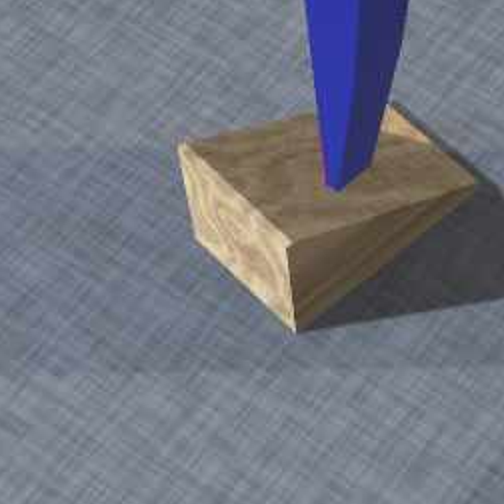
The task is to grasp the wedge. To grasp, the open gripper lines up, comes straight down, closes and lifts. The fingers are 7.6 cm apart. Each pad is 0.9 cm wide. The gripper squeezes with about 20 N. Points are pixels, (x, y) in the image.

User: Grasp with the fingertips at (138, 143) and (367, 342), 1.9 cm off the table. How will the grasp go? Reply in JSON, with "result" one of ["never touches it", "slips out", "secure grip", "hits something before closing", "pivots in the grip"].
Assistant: {"result": "secure grip"}
